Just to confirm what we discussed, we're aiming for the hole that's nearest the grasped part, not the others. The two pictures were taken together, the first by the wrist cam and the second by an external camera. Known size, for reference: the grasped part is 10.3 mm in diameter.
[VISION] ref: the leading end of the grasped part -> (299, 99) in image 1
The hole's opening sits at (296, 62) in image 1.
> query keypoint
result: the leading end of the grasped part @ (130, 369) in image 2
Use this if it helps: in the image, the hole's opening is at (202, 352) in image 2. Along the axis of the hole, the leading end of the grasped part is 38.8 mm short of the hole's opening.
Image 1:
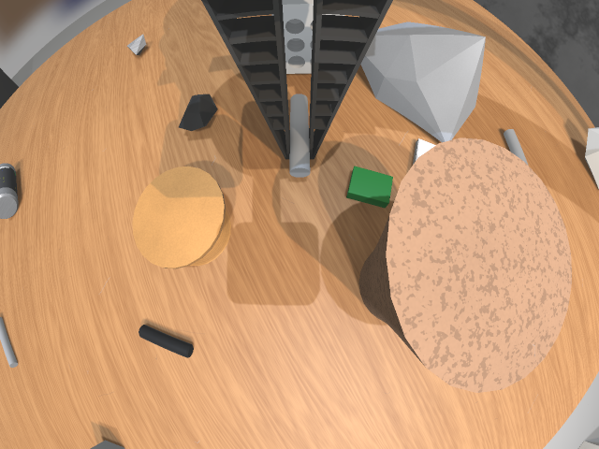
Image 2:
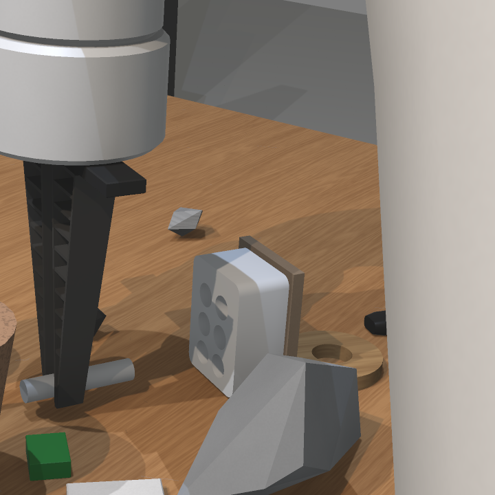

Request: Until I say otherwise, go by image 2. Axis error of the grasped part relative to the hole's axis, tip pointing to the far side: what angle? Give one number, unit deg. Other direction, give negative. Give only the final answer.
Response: 0
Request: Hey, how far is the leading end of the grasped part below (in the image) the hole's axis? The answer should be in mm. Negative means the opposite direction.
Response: +1
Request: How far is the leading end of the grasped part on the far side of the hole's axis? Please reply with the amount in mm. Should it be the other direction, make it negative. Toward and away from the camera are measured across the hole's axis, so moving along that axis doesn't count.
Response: -1
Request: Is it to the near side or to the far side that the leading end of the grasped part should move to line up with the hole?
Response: far side
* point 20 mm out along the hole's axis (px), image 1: (296, 80)
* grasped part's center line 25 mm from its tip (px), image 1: (299, 131)
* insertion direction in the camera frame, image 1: [-0.01, -0.96, 0.28]
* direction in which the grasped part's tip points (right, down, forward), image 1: [-0.01, -0.96, 0.28]
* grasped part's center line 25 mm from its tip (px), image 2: (79, 379)
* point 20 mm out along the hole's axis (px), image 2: (165, 360)
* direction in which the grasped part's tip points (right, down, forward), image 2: [0.86, -0.14, 0.49]
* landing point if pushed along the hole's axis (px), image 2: (203, 353)
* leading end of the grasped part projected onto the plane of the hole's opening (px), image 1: (298, 62)
